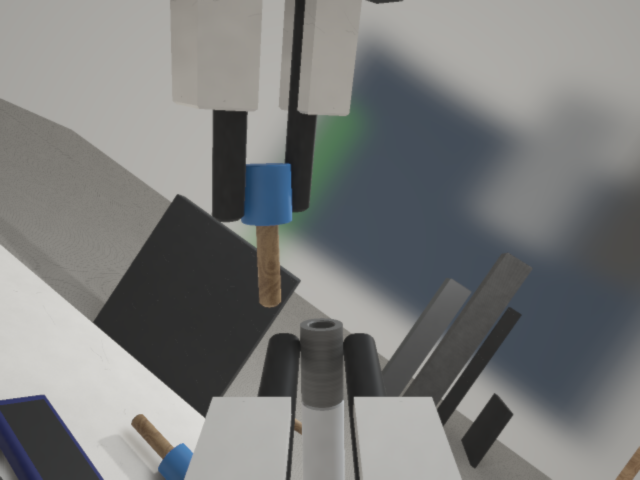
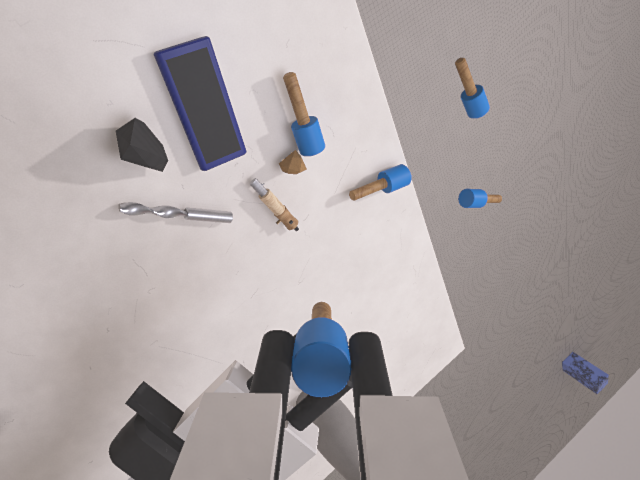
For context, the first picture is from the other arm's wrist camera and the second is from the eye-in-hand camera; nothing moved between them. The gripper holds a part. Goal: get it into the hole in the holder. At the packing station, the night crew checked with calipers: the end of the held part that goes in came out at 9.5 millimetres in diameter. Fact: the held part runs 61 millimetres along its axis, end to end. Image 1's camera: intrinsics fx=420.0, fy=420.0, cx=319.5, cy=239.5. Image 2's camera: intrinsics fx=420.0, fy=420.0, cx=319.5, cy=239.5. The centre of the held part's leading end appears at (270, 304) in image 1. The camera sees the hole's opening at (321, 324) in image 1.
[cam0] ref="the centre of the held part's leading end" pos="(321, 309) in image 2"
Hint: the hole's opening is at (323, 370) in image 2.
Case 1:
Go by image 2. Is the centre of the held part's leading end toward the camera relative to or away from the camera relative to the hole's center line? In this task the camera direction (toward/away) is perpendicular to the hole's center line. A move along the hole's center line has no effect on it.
toward
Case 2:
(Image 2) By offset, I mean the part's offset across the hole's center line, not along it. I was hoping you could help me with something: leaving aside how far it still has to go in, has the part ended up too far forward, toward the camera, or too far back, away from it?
forward
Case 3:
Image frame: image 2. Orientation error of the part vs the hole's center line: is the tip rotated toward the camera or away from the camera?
toward
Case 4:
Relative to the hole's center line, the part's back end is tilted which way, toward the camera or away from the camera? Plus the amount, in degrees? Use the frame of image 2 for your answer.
away, 4.0°
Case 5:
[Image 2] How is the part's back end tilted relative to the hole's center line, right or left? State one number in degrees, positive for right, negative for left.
-6.0
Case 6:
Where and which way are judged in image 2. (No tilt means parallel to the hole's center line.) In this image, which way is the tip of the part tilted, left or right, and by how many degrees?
Right, 6.0 degrees
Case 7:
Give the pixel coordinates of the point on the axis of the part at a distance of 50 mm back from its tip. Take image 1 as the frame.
(265, 190)
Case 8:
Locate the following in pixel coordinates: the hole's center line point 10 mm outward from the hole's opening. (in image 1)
(321, 298)
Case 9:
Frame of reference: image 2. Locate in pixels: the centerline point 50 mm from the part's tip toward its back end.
(321, 356)
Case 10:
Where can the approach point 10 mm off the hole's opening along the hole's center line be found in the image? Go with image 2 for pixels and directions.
(325, 378)
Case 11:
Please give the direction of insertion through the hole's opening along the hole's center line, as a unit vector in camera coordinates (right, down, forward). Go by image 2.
[-0.08, -0.09, 0.99]
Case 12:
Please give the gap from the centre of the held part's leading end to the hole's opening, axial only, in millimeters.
2.4 mm
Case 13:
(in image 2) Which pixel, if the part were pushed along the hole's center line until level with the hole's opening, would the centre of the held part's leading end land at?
(321, 308)
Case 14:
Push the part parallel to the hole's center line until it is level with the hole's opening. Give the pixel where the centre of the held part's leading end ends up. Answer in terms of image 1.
(270, 309)
